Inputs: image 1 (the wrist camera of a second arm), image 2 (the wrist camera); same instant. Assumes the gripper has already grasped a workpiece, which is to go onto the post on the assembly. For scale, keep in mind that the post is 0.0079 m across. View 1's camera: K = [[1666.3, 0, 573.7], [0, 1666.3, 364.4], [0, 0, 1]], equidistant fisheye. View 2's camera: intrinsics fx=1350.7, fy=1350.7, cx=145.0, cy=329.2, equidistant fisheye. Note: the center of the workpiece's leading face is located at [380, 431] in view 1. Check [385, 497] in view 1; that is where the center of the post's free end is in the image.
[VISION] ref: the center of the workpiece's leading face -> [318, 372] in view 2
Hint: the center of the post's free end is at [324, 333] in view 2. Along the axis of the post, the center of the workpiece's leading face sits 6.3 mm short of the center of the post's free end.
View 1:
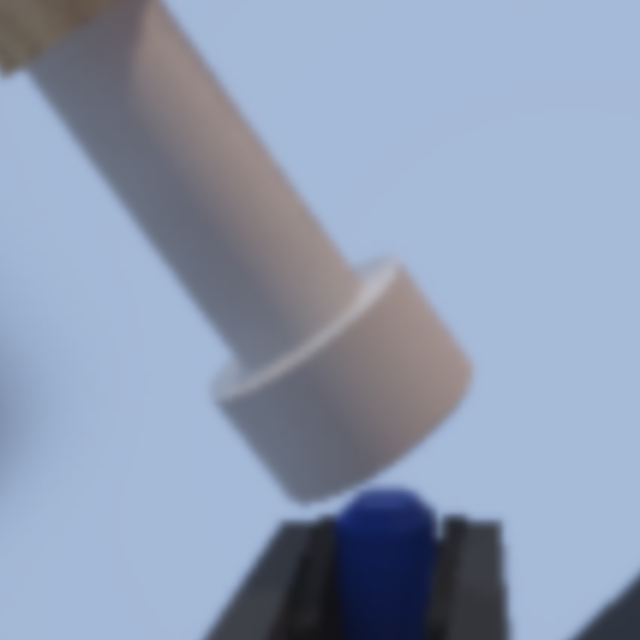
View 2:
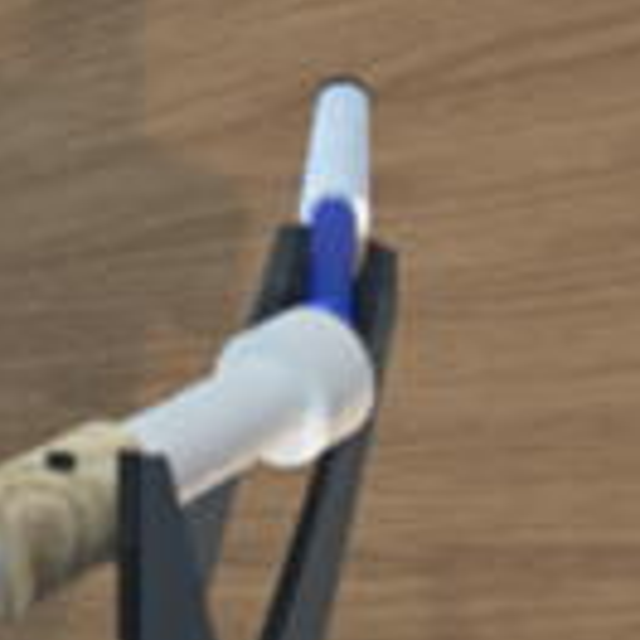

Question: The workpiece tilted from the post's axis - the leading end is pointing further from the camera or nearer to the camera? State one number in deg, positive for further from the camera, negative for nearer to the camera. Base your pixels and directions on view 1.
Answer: 3.1
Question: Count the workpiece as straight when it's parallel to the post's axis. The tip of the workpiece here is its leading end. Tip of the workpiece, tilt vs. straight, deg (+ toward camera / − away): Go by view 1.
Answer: -3.1°
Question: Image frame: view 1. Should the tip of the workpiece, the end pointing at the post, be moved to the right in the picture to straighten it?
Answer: No
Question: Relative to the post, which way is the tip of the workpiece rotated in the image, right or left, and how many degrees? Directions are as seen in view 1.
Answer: Right, 32.9 degrees
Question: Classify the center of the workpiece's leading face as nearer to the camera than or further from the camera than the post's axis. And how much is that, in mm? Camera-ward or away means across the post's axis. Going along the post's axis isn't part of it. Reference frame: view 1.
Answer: 2.8 mm nearer
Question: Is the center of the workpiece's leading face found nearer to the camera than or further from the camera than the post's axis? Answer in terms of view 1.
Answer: Nearer
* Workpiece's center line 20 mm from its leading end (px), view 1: [223, 217]
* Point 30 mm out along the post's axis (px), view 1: [374, 110]
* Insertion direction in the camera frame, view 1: [0.00, 0.96, 0.26]
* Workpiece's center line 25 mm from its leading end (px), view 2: [190, 442]
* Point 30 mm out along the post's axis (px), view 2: [314, 437]
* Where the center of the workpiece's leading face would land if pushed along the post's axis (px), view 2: [320, 352]
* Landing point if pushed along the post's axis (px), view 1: [383, 510]
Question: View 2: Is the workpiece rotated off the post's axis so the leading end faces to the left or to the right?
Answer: Right
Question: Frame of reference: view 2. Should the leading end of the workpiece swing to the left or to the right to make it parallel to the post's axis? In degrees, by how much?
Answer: 33.0° left
